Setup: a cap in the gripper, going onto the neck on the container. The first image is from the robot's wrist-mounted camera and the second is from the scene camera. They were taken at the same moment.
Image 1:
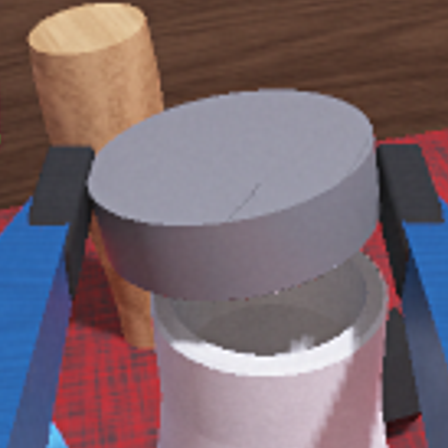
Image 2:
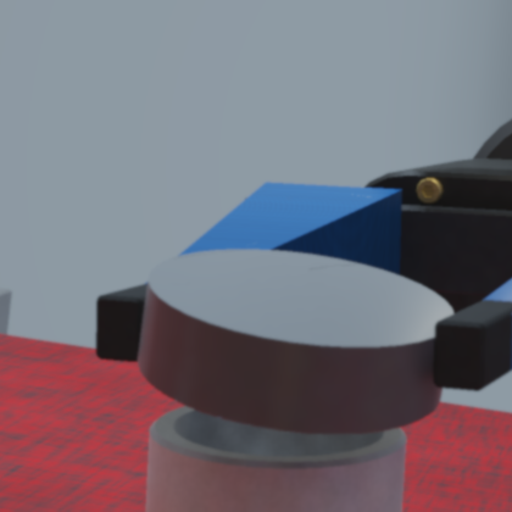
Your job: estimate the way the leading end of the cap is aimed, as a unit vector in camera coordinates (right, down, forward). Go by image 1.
[0.18, 0.85, 0.49]
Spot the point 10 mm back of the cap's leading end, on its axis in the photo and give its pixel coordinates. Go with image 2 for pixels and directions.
(302, 304)
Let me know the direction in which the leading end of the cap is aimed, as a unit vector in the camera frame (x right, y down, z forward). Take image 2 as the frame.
[-0.17, 0.97, 0.20]
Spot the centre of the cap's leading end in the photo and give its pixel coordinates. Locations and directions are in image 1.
(241, 219)
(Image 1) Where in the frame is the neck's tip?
(268, 288)
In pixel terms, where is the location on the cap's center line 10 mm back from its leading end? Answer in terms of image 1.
(230, 157)
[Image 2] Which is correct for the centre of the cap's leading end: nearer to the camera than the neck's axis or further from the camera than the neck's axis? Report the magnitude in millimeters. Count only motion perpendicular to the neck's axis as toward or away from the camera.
nearer, 6.3 mm
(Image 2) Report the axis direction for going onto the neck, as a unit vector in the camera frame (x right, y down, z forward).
[-0.07, 0.99, 0.10]
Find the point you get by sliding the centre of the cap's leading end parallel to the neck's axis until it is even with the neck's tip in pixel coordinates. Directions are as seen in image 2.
(287, 440)
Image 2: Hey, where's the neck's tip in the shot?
(279, 427)
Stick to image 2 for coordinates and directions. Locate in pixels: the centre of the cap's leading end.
(291, 376)
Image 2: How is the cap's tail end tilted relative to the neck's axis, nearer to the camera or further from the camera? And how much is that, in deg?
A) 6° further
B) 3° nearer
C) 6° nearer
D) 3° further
C
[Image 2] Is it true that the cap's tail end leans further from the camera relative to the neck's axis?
no
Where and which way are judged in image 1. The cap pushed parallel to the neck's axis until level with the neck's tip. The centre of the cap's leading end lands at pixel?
(243, 266)
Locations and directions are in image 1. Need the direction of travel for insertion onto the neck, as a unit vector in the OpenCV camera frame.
[0.06, 0.82, 0.56]
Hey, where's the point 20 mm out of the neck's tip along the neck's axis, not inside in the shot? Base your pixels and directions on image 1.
(265, 168)
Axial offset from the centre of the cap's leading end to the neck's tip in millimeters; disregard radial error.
8.5 mm
